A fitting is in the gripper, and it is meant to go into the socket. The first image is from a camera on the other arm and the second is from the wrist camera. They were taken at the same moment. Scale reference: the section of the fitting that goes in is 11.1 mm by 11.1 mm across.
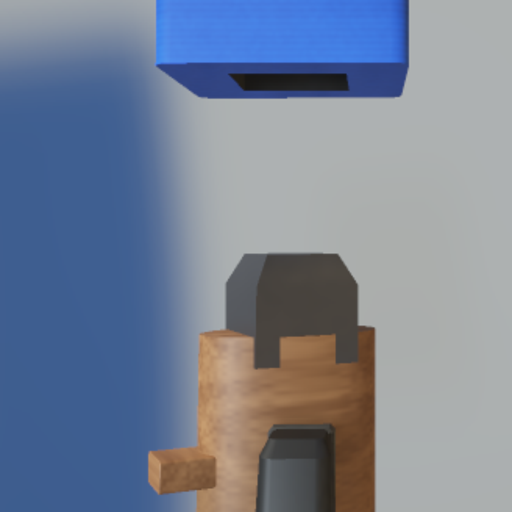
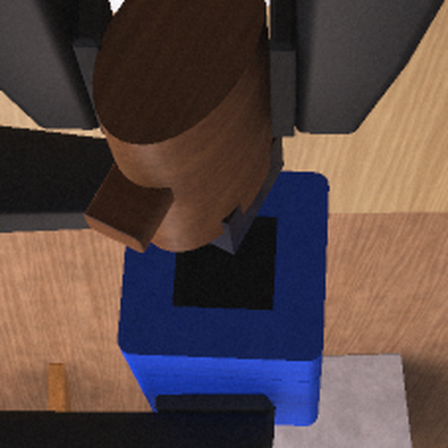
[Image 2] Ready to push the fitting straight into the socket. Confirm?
Not yet. Turn the fitting 25° counterclockwise, as seen from its back end. Then guide it straight in.
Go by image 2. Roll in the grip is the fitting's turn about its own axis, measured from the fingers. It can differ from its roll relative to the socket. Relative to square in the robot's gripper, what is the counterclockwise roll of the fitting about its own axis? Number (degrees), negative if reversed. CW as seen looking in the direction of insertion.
-27
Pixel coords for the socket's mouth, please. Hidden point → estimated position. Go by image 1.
[292, 82]
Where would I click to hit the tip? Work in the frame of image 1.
[290, 253]
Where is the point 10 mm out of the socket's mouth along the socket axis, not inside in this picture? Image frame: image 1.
[292, 174]
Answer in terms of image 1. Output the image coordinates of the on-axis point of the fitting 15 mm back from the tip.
[289, 394]
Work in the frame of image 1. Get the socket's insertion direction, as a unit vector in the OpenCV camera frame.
[-0.01, -1.00, 0.06]
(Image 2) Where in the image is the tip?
[214, 199]
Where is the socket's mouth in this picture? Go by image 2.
[225, 261]
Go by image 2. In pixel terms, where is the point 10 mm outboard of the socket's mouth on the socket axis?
[220, 229]
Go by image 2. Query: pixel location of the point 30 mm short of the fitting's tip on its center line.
[181, 48]
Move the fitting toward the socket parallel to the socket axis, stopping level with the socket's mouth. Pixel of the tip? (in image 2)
[225, 262]
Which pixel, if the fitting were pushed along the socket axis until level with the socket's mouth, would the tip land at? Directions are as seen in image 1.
[290, 82]
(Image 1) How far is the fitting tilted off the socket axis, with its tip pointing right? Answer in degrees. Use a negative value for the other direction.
0
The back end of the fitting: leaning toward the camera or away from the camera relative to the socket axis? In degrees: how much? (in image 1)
toward, 1°
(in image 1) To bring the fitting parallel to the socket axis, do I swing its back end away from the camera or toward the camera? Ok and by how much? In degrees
away, 1°
